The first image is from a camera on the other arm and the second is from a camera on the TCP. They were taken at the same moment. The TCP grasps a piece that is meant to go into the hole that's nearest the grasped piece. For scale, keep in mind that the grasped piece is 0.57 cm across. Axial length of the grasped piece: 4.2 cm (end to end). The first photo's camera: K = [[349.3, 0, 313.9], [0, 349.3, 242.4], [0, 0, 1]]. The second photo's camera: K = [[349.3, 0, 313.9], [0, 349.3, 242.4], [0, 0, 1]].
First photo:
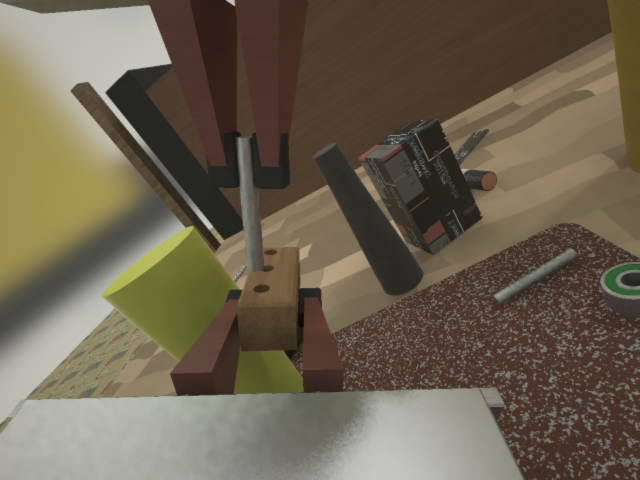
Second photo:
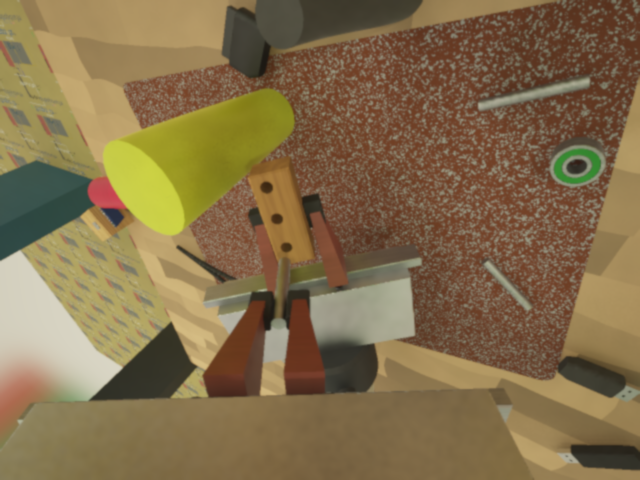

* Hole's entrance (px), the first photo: (261, 288)
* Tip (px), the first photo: (255, 268)
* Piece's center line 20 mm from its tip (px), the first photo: (251, 210)
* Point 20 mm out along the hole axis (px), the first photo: (257, 234)
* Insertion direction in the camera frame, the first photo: [0.02, 0.93, 0.36]
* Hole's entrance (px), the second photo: (286, 247)
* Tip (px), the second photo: (284, 262)
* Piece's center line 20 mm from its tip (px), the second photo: (282, 287)
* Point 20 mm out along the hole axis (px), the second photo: (283, 270)
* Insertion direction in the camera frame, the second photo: [-0.01, -0.50, 0.86]
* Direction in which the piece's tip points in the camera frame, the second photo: [-0.02, -0.51, 0.86]
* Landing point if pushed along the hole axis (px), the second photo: (285, 252)
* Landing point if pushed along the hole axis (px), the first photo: (257, 292)
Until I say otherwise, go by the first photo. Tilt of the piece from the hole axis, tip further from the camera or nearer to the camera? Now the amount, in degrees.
0°
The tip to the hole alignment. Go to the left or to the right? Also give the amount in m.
0.0014 m right
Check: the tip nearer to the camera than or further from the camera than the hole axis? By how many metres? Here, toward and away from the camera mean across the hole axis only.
0.0023 m nearer
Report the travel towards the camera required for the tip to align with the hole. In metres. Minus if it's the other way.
-0.0023
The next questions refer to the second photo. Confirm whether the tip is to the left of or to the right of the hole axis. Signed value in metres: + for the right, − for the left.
0.0000
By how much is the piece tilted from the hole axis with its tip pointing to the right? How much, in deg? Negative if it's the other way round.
0
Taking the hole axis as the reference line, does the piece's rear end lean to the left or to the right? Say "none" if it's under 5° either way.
none
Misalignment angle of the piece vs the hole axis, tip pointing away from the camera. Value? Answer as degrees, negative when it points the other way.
0
